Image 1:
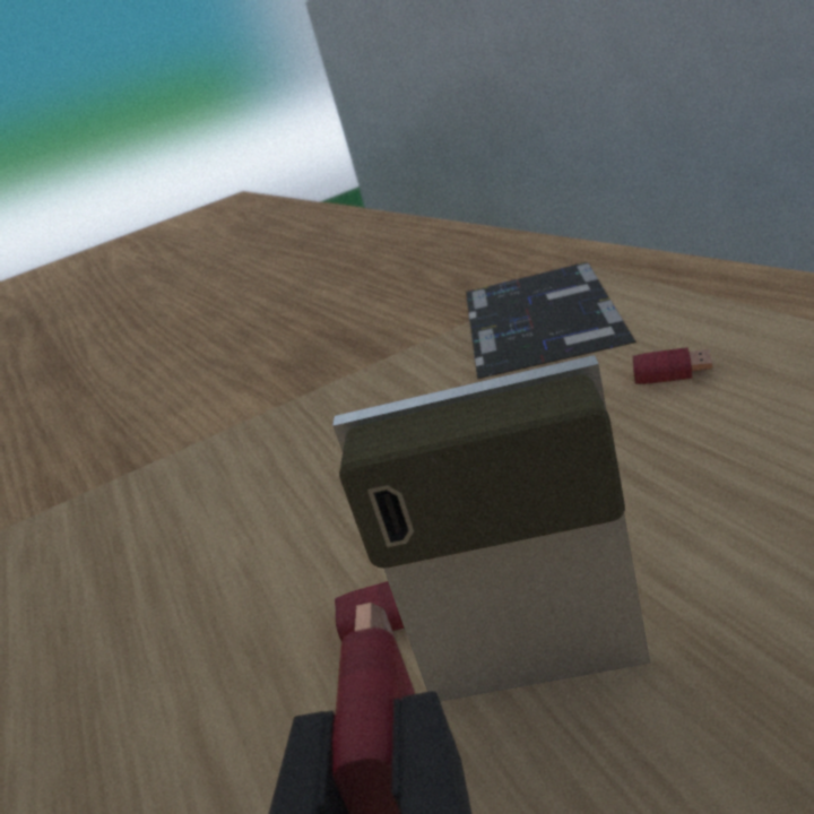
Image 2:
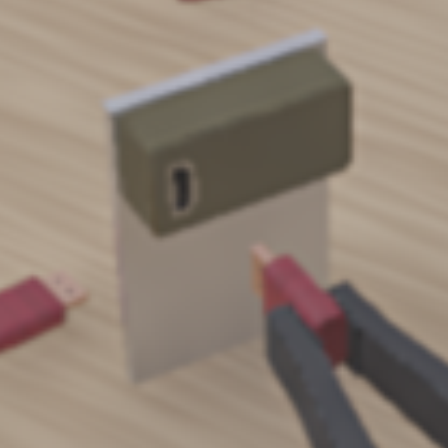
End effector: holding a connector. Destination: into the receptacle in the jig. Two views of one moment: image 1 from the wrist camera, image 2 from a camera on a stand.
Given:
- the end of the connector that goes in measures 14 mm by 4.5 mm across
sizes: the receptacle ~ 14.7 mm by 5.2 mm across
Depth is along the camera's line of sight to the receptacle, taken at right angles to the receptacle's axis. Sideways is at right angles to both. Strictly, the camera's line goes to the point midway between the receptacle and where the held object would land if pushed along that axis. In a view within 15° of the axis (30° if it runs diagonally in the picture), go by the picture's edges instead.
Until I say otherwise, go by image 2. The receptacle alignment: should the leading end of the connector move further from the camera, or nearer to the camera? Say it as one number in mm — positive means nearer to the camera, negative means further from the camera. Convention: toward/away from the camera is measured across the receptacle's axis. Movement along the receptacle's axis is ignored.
-3.6
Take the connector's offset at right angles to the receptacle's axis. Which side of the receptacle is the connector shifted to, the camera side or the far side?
The camera side, 3.6 mm.
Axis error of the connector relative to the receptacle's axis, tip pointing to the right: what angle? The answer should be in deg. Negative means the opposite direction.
-1
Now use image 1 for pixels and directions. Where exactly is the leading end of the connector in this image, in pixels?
(379, 630)
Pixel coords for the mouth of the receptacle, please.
(392, 515)
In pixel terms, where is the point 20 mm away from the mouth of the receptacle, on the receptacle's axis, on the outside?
(389, 571)
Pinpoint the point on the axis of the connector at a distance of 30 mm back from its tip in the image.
(375, 774)
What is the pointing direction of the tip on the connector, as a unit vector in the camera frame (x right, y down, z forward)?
[-0.01, -0.47, 0.88]
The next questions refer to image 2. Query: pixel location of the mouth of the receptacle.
(182, 188)
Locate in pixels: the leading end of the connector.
(259, 264)
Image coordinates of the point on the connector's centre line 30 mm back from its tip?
(321, 334)
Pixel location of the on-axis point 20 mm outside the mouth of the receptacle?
(219, 229)
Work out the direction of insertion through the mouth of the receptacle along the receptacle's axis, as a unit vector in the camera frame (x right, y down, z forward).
[-0.51, -0.58, 0.63]
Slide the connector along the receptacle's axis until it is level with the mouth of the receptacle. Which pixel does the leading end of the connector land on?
(181, 176)
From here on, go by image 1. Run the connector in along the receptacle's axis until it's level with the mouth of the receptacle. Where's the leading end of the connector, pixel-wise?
(387, 501)
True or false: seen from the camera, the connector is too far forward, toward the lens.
True
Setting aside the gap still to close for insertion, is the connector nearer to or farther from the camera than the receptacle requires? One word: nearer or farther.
nearer
